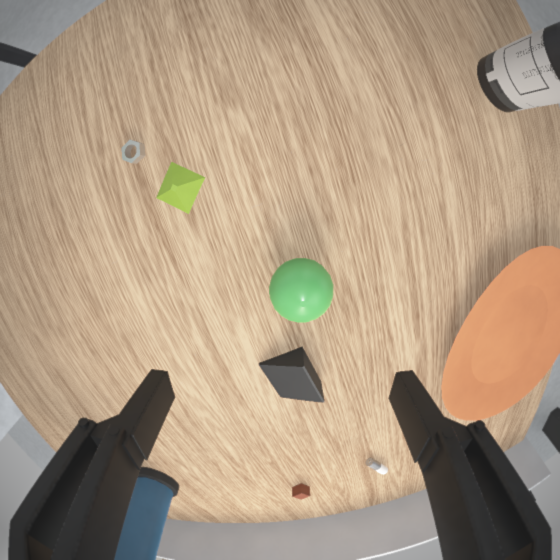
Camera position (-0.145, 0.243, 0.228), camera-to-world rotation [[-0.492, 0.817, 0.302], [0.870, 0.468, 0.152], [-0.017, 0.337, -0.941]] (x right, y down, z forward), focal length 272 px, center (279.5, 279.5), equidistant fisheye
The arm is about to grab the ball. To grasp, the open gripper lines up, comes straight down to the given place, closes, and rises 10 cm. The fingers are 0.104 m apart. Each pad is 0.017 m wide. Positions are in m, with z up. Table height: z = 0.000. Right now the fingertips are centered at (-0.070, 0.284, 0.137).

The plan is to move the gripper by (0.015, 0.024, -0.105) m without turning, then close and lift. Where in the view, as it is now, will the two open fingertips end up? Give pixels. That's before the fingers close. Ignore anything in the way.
(236, 325) and (360, 324)

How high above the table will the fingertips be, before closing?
0.032 m

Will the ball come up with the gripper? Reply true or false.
false

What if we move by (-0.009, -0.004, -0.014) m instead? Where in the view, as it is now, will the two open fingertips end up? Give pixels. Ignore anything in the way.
(178, 352) and (388, 352)

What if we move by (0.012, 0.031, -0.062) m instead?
(238, 356) and (384, 353)

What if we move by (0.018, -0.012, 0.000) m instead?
(142, 394) and (349, 403)

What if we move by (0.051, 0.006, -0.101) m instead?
(201, 348) and (320, 350)
